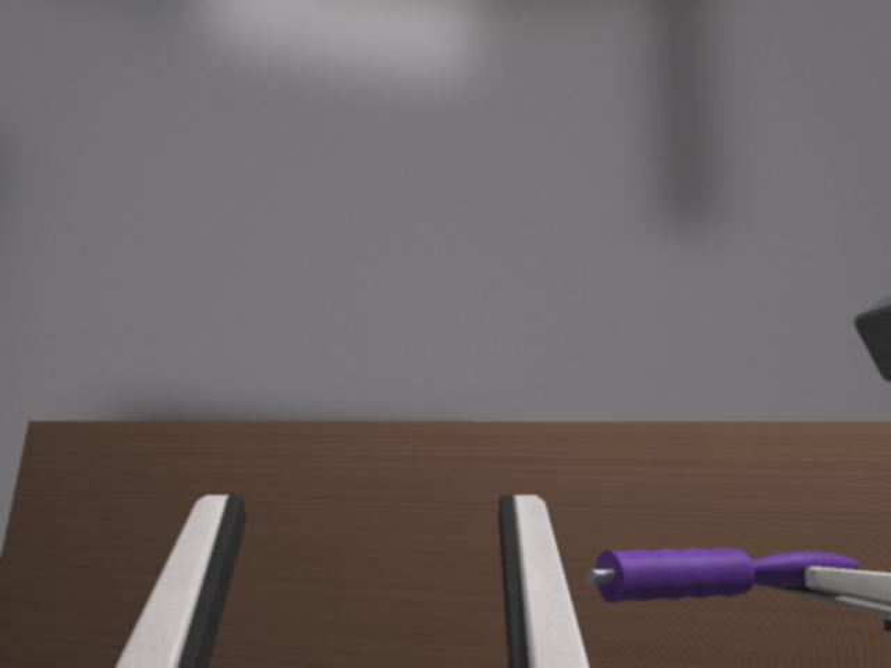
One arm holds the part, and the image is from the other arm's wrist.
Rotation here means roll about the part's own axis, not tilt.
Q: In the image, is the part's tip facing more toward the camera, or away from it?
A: toward

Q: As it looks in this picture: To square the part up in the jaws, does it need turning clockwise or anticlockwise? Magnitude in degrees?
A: 21.9 degrees clockwise
